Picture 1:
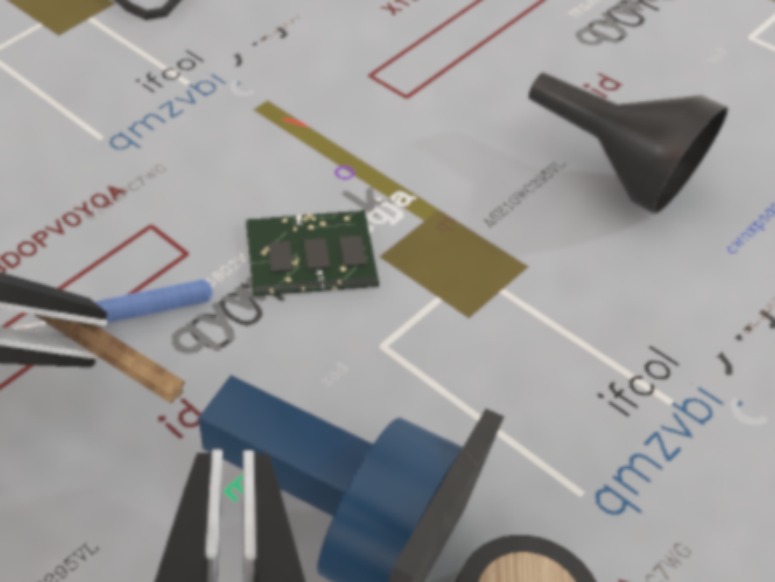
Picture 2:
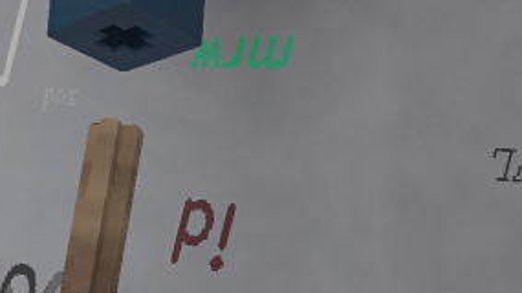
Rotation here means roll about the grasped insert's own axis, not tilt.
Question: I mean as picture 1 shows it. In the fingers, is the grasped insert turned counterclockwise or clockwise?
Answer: Clockwise
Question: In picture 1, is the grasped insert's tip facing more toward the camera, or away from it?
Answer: Toward
